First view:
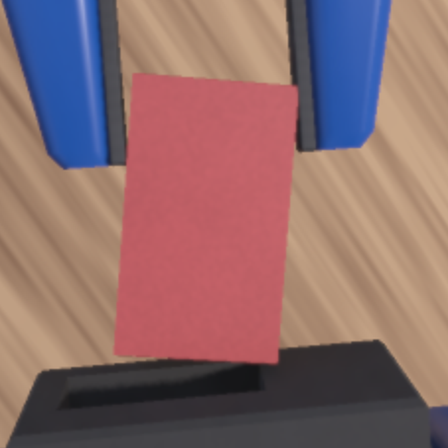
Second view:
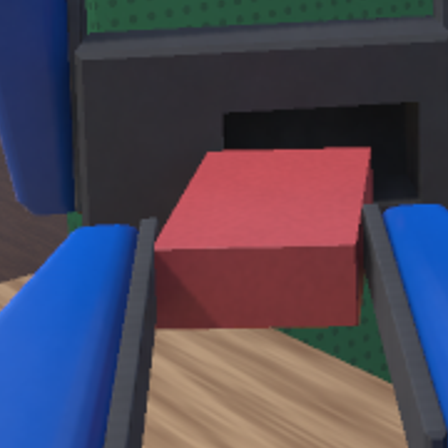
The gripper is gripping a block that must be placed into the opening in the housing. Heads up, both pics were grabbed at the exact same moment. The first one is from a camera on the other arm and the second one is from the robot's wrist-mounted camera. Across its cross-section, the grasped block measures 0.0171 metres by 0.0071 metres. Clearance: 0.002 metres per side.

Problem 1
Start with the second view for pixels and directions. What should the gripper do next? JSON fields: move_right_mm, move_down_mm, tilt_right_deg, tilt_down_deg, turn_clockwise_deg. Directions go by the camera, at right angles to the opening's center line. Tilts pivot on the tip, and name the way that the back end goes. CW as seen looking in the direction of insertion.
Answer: {"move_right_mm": 3.6, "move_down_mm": -1.8, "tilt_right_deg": 8, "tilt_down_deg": -3, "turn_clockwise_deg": 0}
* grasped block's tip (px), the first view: (195, 352)
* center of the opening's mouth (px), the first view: (162, 383)
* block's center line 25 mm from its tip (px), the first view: (212, 120)
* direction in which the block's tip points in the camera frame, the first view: [-0.08, 1.00, 0.05]
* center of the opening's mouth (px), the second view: (323, 158)
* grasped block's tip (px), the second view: (290, 182)
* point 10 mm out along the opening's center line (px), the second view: (330, 181)
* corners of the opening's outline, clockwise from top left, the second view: (222, 113), (418, 101), (422, 202), (226, 216)
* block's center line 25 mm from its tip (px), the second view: (261, 268)
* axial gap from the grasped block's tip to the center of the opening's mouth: 2.6 mm
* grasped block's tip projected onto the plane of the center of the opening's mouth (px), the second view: (289, 176)
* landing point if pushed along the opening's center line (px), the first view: (197, 375)
